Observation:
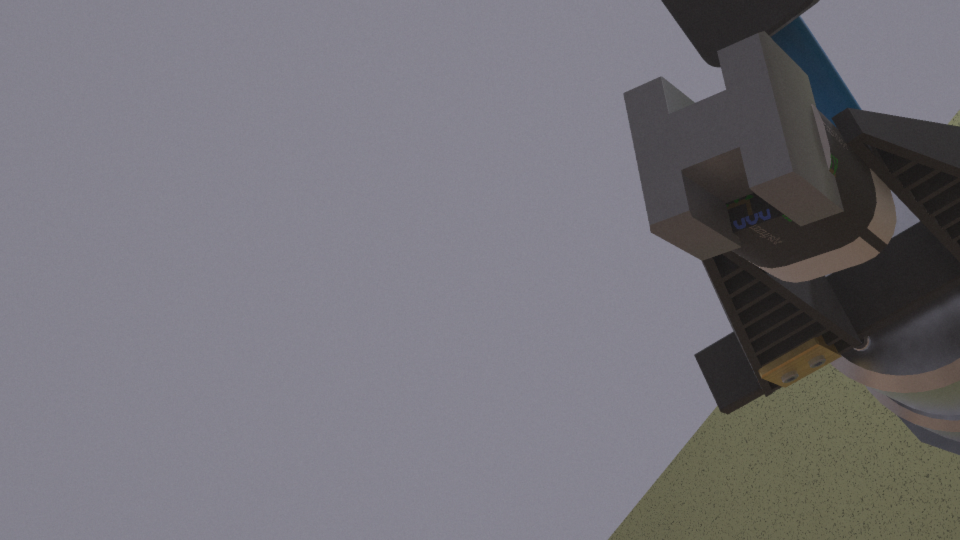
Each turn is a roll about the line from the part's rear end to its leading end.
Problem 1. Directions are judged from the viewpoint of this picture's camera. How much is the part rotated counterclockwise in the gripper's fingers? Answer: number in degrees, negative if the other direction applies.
-14
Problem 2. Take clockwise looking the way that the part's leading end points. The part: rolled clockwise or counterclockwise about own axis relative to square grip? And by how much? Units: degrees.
Counterclockwise, 14°
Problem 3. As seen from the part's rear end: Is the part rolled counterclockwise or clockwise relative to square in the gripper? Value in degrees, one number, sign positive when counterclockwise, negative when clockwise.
14
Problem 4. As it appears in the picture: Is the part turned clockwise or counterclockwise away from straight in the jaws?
Clockwise
